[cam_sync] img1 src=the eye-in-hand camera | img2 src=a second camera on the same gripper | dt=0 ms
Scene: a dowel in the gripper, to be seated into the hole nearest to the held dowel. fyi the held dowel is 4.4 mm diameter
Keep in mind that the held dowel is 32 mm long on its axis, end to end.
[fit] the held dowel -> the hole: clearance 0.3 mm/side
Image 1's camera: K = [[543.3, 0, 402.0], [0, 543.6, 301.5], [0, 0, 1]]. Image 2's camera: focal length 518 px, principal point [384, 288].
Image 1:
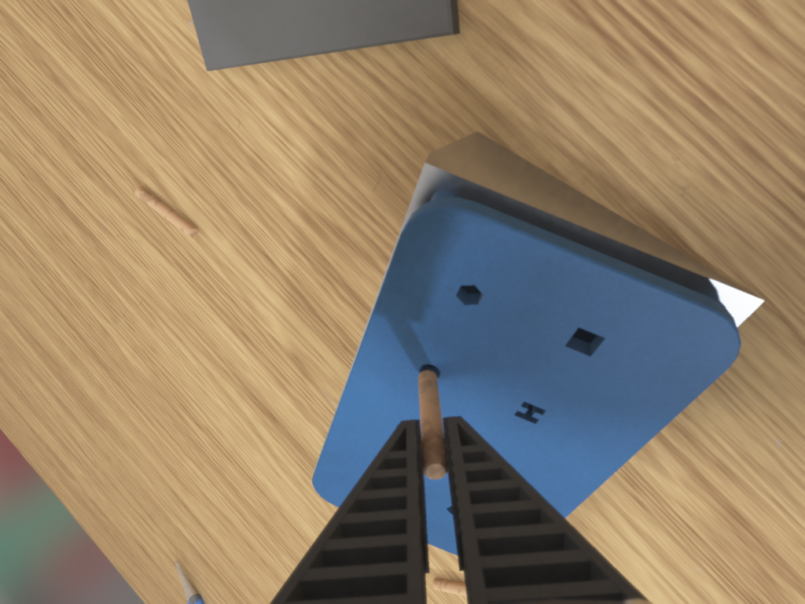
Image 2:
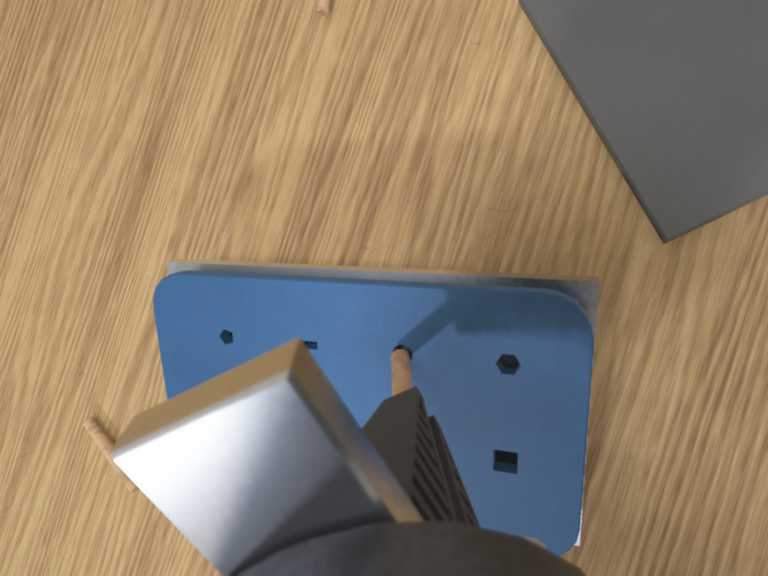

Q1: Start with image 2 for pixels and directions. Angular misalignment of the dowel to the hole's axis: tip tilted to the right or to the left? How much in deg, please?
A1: Left, 19°

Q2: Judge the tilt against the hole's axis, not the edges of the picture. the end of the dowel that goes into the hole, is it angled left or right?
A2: left

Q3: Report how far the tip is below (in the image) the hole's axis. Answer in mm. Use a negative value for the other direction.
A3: 0

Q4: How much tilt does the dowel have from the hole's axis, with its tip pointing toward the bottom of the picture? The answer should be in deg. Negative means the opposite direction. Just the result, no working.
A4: -8

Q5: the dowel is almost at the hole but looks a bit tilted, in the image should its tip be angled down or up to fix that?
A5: its tip should be angled down.
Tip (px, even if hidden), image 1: [427, 377]
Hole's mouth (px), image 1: [429, 372]
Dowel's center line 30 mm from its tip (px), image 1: [435, 464]
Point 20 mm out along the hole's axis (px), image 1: [409, 439]
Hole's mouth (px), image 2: [402, 354]
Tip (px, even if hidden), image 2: [400, 356]
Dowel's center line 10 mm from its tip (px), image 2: [401, 379]
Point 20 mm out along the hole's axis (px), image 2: [375, 389]
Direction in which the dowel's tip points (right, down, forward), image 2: [0.00, -0.40, 0.92]
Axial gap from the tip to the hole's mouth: 2 mm
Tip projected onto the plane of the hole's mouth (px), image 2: [402, 353]
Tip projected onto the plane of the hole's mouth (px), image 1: [429, 372]
